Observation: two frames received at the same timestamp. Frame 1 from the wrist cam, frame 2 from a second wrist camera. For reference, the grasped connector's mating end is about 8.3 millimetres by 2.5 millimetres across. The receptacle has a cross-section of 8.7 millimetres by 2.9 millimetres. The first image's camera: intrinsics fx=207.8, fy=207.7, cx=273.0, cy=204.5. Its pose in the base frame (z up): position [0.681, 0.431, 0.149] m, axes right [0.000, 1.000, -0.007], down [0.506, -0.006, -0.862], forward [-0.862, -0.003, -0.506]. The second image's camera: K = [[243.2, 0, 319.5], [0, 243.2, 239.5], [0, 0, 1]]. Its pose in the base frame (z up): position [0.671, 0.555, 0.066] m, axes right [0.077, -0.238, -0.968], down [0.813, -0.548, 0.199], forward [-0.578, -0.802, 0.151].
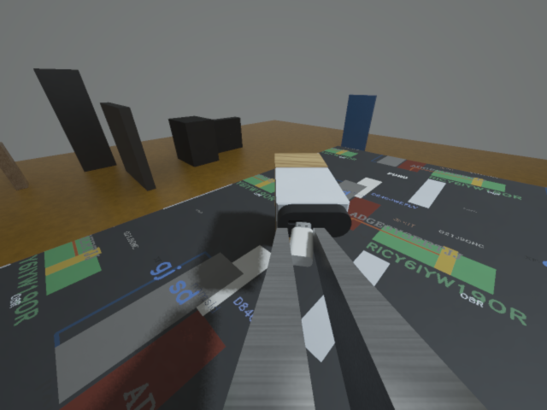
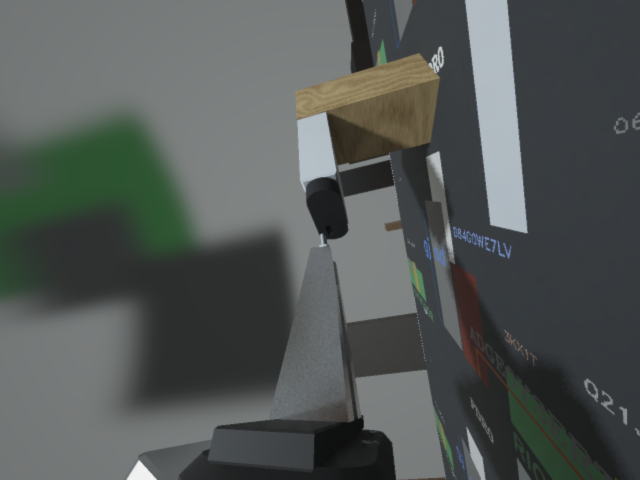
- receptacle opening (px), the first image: x=295, y=222
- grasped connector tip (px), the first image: x=303, y=224
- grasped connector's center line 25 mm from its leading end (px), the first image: x=300, y=257
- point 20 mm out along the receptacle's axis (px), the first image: x=299, y=246
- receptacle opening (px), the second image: x=329, y=230
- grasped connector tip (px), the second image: x=323, y=236
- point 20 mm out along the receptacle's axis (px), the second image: x=332, y=259
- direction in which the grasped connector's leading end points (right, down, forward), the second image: [-0.11, -0.89, 0.43]
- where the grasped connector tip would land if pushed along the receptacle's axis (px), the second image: x=322, y=228
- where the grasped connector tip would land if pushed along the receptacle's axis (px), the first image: x=301, y=217
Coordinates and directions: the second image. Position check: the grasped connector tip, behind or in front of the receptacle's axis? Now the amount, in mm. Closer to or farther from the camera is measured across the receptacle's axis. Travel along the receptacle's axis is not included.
in front, 2.8 mm
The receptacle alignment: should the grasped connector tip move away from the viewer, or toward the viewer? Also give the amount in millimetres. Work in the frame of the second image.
away, 2.8 mm
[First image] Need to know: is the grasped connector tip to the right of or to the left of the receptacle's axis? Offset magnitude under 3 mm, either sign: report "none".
right
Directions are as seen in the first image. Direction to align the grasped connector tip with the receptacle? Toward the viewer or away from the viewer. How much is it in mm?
away, 2.4 mm
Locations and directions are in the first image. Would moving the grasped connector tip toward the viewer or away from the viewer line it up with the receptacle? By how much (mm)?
away, 2.4 mm
